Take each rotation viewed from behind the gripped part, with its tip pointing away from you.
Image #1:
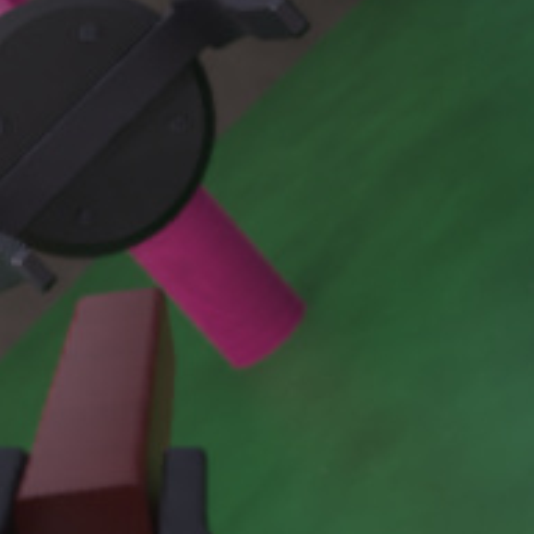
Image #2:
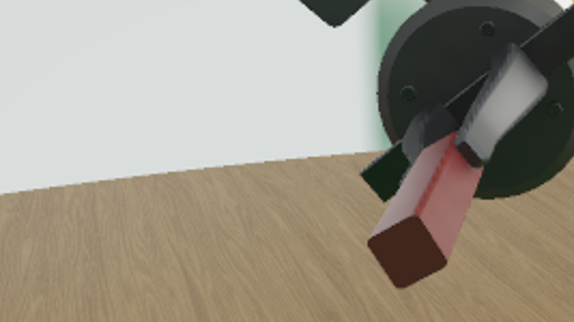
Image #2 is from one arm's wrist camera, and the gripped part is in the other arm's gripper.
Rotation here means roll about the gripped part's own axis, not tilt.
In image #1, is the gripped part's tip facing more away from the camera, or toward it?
Away
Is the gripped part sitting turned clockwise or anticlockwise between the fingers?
Anticlockwise
